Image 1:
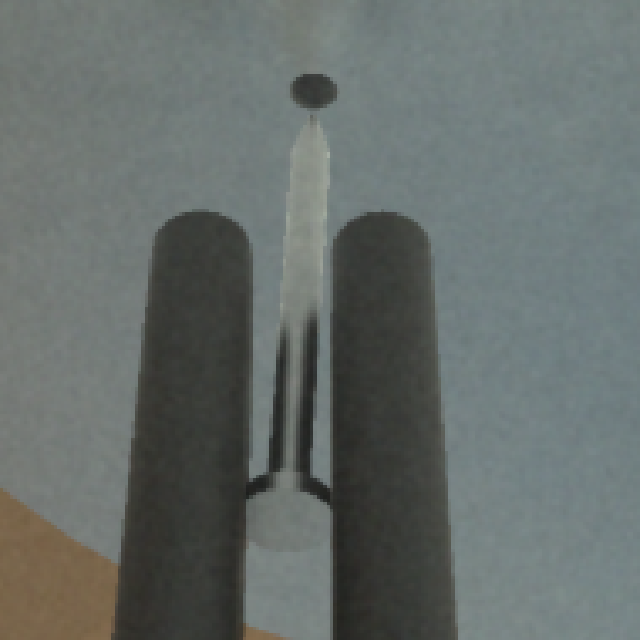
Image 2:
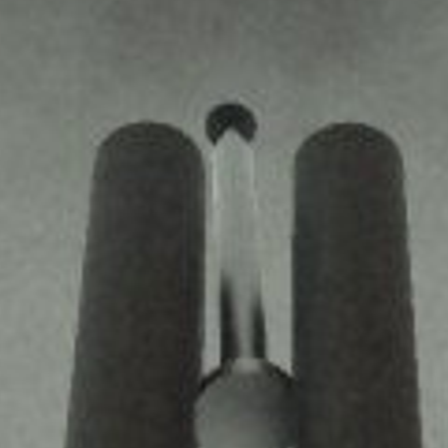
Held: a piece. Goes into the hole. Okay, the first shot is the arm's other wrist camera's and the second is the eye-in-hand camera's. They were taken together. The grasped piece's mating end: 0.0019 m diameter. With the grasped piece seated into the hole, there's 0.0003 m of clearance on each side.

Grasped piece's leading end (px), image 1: (313, 114)
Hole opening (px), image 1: (313, 91)
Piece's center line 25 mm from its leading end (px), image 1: (287, 499)
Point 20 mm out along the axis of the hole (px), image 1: (309, 389)
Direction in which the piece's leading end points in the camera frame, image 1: [0.04, -0.56, 0.82]
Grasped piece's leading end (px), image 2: (230, 130)
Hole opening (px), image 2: (230, 126)
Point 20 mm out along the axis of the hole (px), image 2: (226, 324)
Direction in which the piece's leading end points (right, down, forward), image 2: [-0.05, -0.26, 0.96]
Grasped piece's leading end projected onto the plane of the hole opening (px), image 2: (230, 118)
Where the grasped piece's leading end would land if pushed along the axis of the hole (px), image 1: (313, 97)
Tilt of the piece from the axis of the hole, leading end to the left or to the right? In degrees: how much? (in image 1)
Right, 2.0°
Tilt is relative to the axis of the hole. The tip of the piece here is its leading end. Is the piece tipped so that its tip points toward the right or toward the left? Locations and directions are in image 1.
Its tip points toward the right.
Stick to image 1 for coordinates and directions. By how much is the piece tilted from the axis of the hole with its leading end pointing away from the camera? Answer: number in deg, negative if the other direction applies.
1.2
